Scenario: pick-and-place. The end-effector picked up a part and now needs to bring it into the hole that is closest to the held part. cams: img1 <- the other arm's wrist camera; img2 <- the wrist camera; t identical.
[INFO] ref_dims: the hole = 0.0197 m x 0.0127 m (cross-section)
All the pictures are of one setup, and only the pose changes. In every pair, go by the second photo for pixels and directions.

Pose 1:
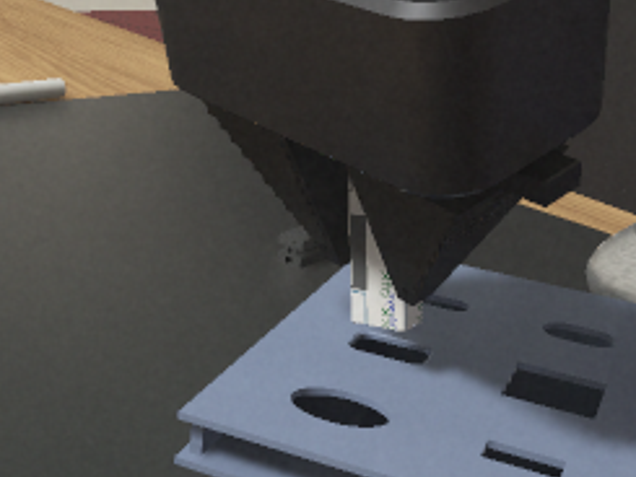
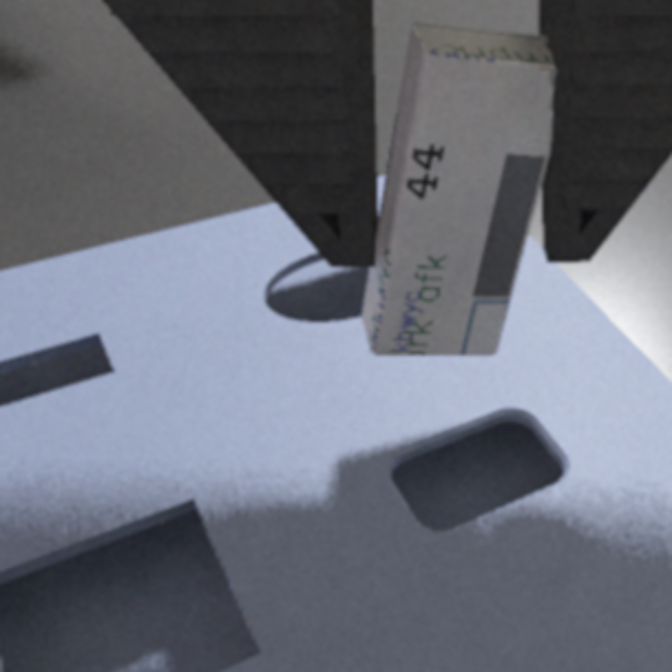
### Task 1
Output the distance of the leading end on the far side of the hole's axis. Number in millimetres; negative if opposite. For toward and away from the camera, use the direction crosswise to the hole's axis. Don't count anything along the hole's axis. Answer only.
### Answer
10.2
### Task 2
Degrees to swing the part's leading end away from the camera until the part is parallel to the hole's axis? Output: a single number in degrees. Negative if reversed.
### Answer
5
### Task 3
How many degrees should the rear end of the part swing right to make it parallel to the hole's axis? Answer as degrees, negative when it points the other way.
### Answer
-9
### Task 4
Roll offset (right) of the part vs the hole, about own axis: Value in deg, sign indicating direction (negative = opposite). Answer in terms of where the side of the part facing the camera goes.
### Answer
-16
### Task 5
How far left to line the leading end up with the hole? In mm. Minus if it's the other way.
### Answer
-6.5
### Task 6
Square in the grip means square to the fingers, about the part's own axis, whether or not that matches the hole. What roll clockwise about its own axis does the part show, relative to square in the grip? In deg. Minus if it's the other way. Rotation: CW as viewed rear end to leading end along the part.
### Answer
-13
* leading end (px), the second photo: (429, 334)
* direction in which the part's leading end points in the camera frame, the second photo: [-0.23, 0.83, 0.51]

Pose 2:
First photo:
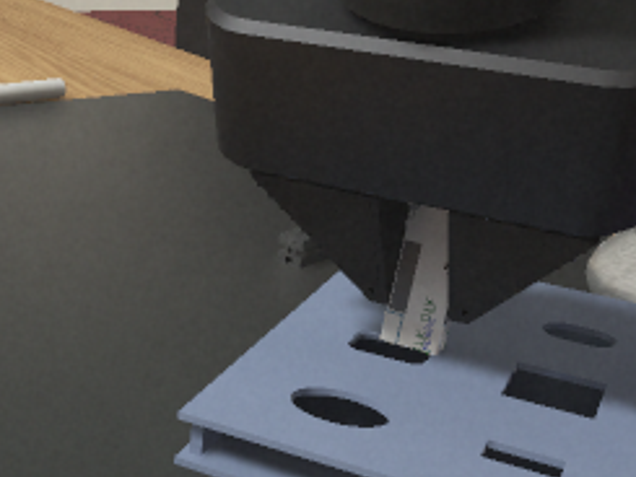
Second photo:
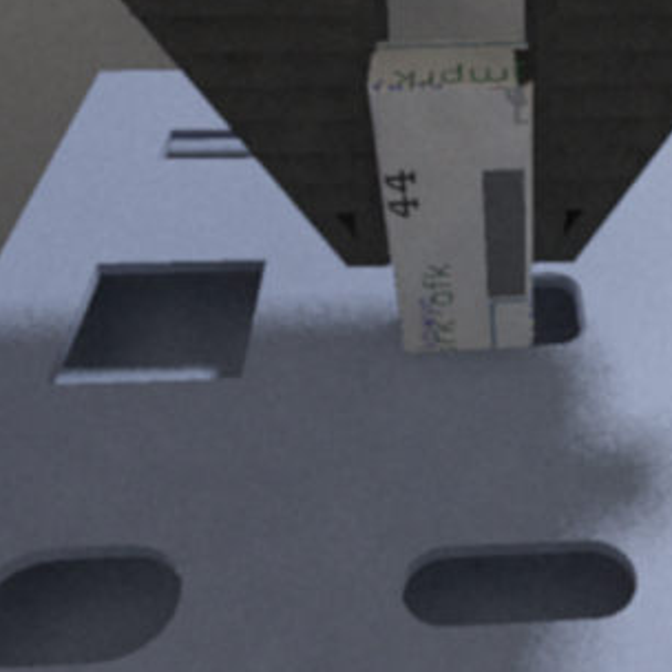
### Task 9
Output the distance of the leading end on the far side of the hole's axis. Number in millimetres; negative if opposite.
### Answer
-3.9
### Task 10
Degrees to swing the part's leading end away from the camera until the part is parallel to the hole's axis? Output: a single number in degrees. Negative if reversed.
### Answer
-4
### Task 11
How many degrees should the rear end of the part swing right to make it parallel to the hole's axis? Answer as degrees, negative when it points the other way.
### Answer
2
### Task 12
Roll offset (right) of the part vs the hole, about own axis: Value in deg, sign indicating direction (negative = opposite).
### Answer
0
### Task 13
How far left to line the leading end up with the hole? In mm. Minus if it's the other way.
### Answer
-4.3
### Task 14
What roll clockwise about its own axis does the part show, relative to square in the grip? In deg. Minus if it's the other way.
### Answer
0
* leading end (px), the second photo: (467, 324)
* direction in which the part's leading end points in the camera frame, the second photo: [-0.01, 0.73, 0.68]

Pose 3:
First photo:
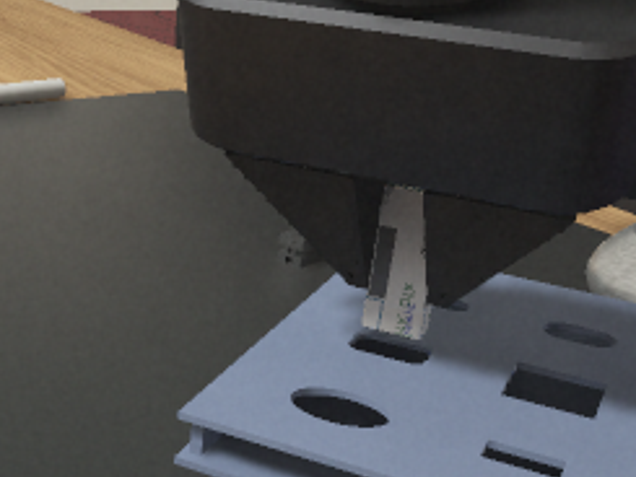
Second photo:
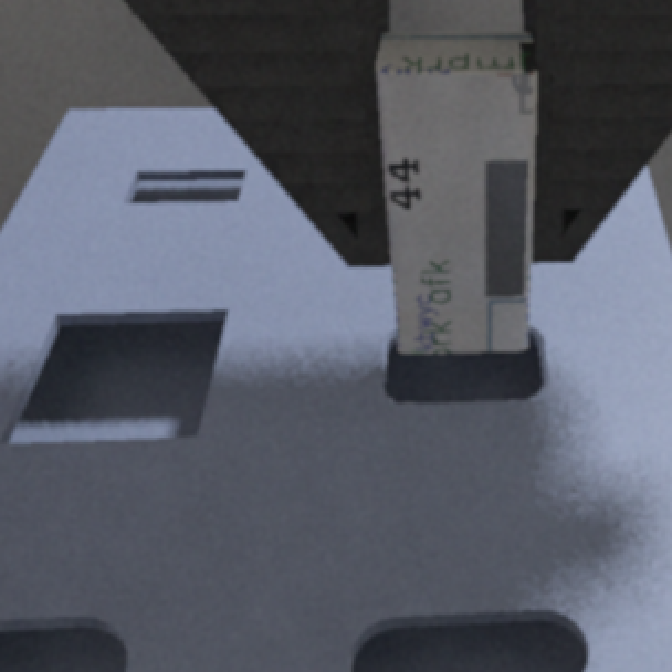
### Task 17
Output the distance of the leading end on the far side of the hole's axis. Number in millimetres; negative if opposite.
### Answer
0.0
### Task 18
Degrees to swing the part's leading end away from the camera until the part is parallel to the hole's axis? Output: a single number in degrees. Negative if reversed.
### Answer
0
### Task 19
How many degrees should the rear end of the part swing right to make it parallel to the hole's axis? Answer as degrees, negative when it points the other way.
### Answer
0
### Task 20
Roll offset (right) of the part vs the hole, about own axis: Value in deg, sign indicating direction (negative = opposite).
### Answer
0
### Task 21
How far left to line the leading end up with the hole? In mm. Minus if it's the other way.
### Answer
0.0
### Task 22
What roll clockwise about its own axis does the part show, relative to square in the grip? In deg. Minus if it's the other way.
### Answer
0
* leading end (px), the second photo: (463, 328)
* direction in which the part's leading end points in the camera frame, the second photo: [-0.04, 0.78, 0.62]
